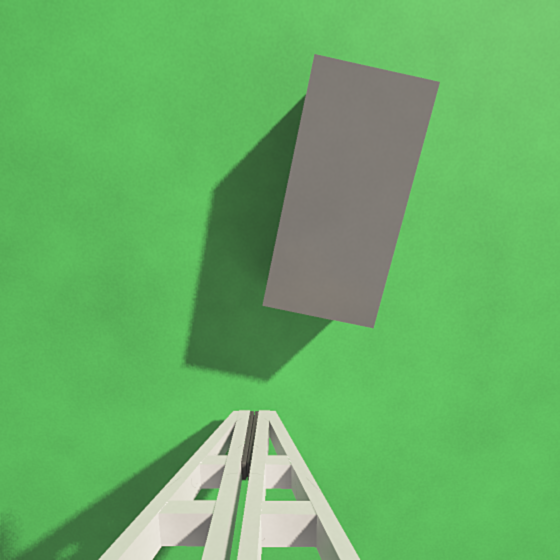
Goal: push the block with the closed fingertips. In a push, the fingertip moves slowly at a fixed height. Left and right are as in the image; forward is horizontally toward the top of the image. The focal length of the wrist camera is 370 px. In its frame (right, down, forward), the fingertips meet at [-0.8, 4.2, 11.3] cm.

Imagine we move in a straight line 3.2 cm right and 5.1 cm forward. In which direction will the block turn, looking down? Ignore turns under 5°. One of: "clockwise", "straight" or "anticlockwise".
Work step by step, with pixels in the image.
The push goes from [254, 418] to [368, 251].
In the image, it goes mostly up.
The center of mass is at [338, 201].
The push's line passes right of the center of mass.
Pushing up, right of the center of mass, turns it counterclockwise.
Answer: anticlockwise
